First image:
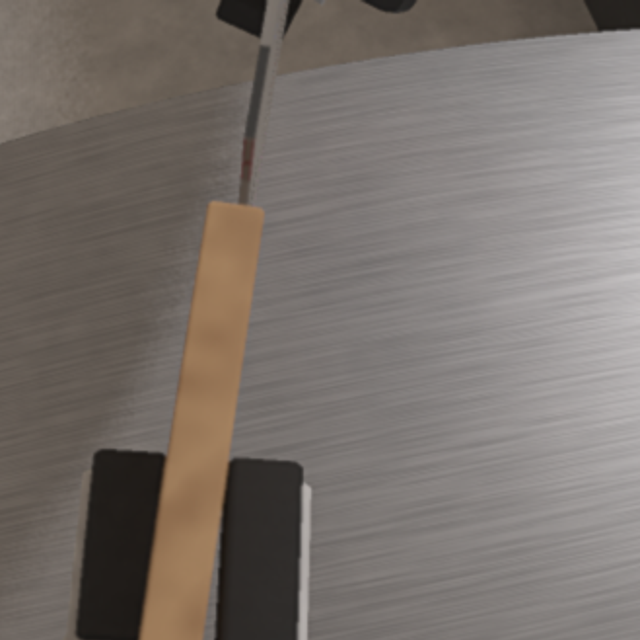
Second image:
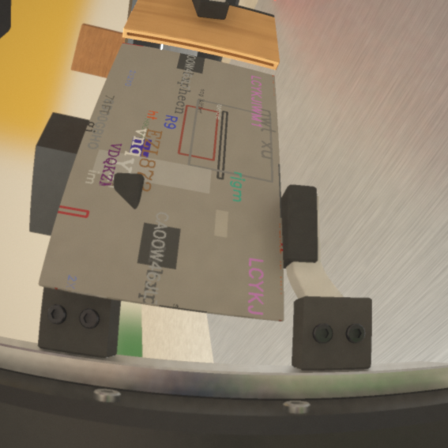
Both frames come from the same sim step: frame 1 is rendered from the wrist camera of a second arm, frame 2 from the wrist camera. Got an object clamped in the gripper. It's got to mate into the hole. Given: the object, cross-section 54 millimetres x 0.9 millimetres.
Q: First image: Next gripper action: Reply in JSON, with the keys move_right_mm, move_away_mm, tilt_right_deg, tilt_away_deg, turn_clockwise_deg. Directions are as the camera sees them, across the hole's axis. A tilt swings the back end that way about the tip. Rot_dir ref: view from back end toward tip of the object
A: {"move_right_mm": -0.1, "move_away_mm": 0.2, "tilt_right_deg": 0, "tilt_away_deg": 0, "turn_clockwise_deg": 0}

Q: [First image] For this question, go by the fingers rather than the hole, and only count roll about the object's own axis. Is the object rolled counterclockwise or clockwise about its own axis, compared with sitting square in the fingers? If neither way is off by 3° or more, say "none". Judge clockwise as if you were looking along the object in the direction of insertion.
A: clockwise

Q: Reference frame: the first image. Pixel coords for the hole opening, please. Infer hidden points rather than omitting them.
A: x=227, y=321

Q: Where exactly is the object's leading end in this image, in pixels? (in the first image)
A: x=237, y=262

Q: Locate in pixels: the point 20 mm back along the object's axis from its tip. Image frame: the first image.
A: x=263, y=104

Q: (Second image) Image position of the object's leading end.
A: x=199, y=57

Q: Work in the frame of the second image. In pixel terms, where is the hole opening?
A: x=201, y=47

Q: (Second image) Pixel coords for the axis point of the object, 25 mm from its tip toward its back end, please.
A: x=191, y=104

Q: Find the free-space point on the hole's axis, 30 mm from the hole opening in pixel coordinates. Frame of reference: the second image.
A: x=193, y=101

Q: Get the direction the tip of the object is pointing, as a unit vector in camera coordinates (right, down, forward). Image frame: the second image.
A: [0.04, -0.87, 0.50]

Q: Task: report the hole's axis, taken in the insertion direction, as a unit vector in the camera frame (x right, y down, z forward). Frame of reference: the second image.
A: [0.03, -0.86, 0.50]

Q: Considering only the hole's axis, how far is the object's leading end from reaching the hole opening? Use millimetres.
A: 7 mm

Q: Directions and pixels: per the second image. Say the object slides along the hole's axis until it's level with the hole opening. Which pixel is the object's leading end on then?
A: x=201, y=47

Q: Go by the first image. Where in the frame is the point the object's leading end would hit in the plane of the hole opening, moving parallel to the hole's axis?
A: x=228, y=320

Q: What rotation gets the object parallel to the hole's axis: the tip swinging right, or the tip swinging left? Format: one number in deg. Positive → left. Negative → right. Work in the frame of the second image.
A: 0.4

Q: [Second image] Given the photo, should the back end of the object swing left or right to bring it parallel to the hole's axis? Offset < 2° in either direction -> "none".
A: none
